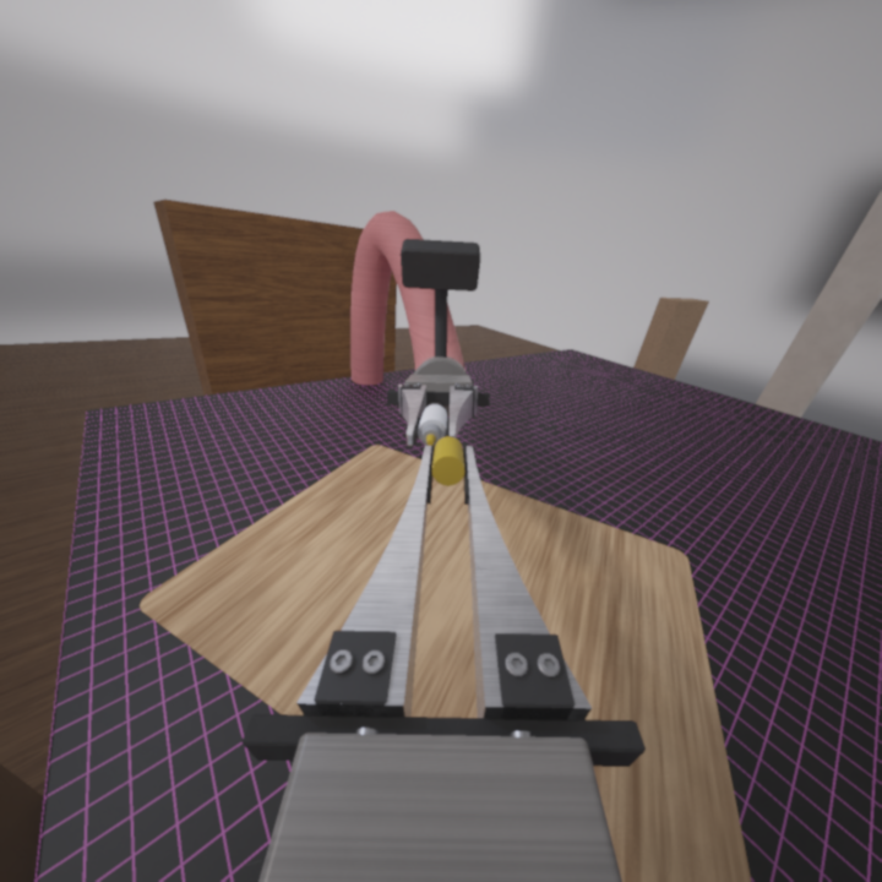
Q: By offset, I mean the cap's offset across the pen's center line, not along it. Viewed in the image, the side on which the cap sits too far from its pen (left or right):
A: Right

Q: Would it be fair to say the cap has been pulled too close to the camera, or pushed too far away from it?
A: pushed

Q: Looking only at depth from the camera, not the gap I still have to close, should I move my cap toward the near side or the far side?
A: Toward the near side.
